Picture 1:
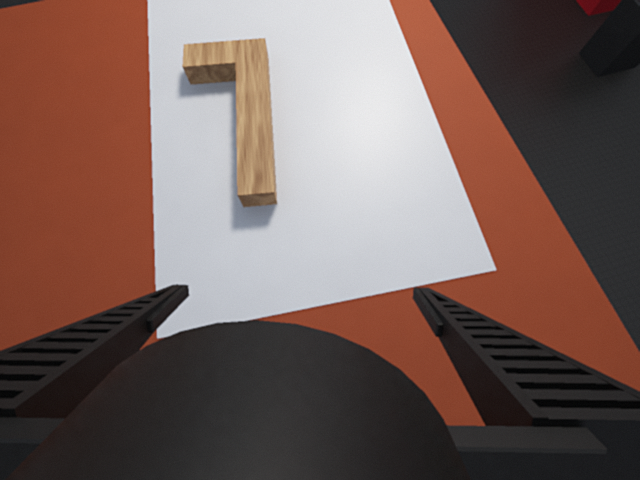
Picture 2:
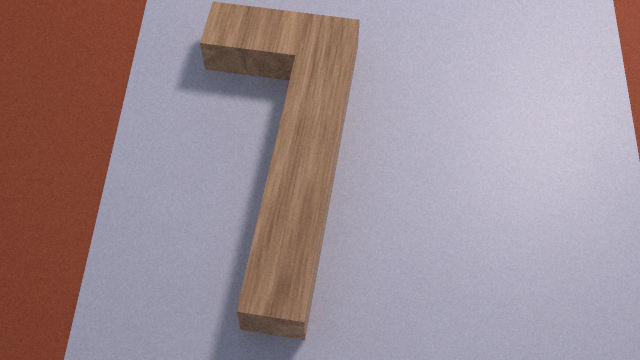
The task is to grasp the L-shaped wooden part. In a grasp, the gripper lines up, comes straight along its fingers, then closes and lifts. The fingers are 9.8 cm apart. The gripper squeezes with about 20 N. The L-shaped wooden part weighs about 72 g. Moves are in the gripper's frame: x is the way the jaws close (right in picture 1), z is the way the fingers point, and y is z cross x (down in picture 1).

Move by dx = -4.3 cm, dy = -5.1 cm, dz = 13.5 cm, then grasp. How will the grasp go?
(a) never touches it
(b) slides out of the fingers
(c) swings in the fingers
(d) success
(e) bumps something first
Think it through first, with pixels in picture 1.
Open fingertips: [195, 162] and [319, 163]
Their height above the table: 1.9 cm
Way in: clear.
The fingers overlap it by 0.4 cm from their tips.
Width at the pads: 2.7 cm
Once gripped, the pads press on it about 10° from head-on.
Weight: about 72 g
Center of mass: [244, 103]
The pads can hold that.
Answer: d

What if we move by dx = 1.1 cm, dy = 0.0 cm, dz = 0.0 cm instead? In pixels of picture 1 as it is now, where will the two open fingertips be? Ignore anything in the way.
[214, 290] and [438, 293]

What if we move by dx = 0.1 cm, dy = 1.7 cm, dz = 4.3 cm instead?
[223, 288] and [393, 290]

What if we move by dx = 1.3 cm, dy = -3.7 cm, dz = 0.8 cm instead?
[217, 204] and [444, 207]

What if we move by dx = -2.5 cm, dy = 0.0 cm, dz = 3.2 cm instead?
[166, 265] and [350, 268]
